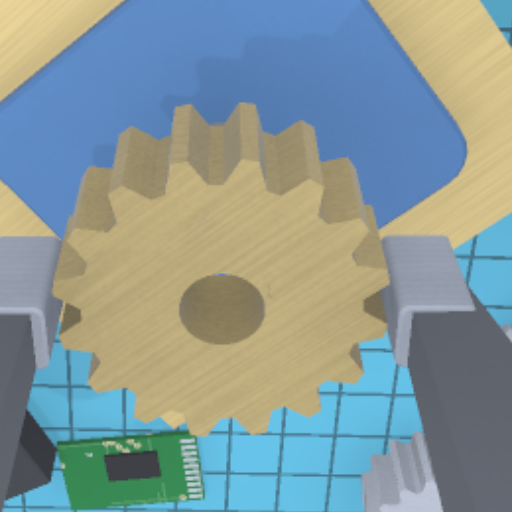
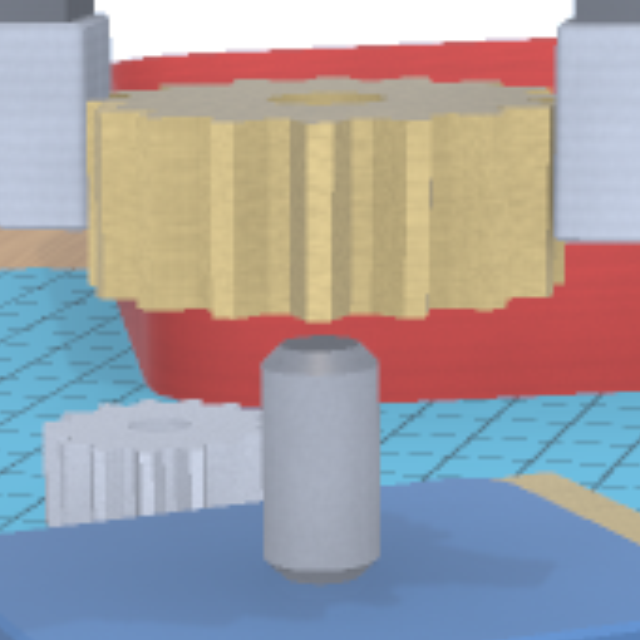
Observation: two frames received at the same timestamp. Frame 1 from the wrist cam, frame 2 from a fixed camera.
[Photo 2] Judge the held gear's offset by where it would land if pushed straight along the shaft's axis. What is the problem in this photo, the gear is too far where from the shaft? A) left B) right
B
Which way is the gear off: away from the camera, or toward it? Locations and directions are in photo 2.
away
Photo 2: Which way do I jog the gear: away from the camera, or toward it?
toward
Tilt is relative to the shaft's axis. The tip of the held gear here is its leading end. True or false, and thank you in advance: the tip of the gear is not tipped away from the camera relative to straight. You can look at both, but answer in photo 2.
True
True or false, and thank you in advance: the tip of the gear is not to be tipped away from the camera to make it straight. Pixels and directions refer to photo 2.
False
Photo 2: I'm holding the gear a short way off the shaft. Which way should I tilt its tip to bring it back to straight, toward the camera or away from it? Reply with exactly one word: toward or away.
away
